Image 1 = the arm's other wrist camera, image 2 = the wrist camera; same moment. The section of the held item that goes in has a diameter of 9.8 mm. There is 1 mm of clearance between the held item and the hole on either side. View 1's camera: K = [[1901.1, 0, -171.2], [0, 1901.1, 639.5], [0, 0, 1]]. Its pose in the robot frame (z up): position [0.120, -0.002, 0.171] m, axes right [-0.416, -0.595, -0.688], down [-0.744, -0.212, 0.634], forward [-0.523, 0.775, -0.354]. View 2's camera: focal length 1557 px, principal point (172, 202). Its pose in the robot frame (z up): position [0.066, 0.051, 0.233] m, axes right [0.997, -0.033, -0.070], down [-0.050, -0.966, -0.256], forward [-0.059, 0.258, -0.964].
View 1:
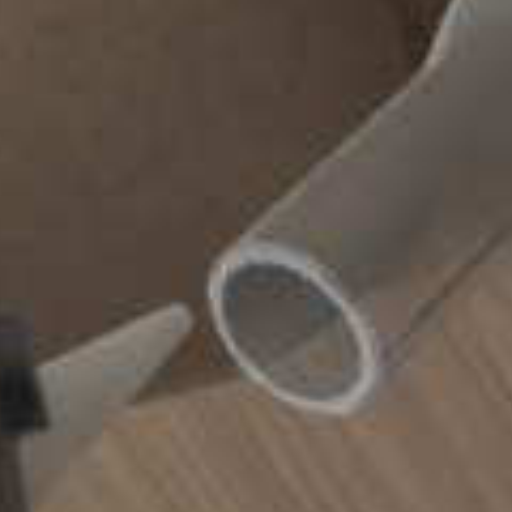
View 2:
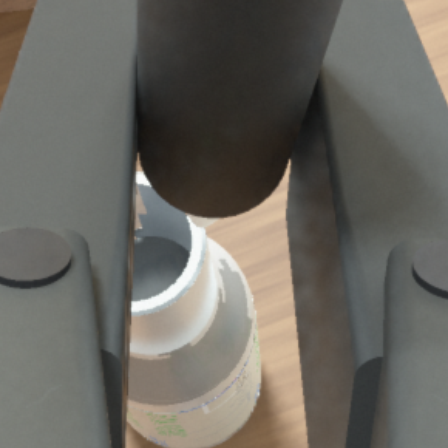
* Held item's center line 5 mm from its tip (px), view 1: (131, 355)
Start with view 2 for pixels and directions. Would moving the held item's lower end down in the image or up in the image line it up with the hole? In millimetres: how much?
0 mm
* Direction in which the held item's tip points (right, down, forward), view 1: [0.72, -0.56, 0.41]
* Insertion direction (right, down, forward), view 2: [0.07, 0.26, 0.96]
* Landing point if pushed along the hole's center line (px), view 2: (206, 239)
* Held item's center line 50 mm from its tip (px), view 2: (235, 12)
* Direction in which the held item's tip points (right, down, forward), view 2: [-0.02, 0.25, 0.97]
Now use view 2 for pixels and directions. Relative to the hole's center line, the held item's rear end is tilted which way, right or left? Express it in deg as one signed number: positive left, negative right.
-5
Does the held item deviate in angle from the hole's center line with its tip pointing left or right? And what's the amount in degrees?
Left, 5°
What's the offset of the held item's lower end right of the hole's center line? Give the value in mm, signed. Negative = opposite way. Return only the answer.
7
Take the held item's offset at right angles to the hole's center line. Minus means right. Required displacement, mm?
7 mm
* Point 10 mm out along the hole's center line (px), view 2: (120, 216)
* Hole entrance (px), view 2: (131, 242)
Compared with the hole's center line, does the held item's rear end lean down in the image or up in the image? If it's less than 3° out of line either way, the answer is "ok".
ok
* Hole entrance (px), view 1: (289, 333)
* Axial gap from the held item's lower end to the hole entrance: 9 mm
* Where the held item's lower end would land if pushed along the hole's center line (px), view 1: (259, 244)
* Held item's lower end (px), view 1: (180, 317)
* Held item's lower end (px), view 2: (202, 217)
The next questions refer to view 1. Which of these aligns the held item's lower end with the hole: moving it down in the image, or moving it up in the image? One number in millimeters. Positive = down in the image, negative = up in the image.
6
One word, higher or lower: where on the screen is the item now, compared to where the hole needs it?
higher
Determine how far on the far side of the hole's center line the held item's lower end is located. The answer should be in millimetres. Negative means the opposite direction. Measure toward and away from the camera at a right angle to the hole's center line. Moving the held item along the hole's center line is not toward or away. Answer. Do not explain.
-4
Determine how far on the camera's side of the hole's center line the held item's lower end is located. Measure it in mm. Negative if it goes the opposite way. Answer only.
4
